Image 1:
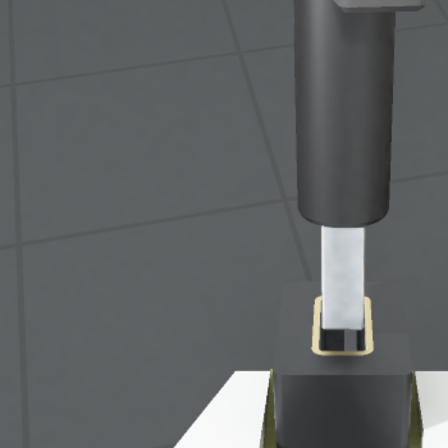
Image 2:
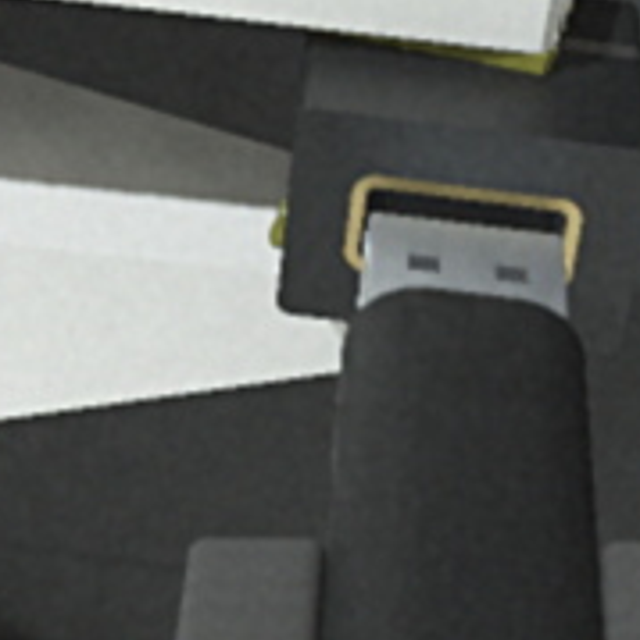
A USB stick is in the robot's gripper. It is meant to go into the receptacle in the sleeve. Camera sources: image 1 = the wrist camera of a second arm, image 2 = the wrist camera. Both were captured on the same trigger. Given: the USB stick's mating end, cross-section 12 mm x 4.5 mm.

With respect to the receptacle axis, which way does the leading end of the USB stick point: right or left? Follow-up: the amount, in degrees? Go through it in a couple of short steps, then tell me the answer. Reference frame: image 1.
Leading end at [342, 305]
20 mm back along its center line: [343, 129]
If it were straight, that would be at [342, 129]
The difference has a component of 0.9 px right
At about 9.88 px/mm, that's 0.9 / 9.88 = 0.1 mm
Its tail end leans asin(0.1 / 20) = 0° that way
Answer: 0 degrees
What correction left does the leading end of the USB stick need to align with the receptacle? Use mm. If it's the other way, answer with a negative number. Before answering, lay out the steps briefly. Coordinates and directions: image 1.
Leading end at [342, 305], receptacle at [342, 323]
Gap along the axis ≈ 2.4 mm
Pushed straight in, it lands at [342, 323]
Its miss has a component of 0.3 px right
Scale that way ≈ 8.73 px/mm
Offset = 0.3 / 8.73 = 0.0 mm
Answer: 0.0
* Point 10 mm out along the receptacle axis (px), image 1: [342, 242]
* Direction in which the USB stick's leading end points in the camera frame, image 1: [0.00, 0.86, 0.51]
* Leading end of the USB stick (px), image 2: [462, 254]
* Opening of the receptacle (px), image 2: [462, 235]
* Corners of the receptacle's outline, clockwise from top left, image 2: [366, 185], [570, 211], [556, 283], [356, 258]
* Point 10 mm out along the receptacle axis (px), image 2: [462, 316]
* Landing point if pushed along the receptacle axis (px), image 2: [462, 235]
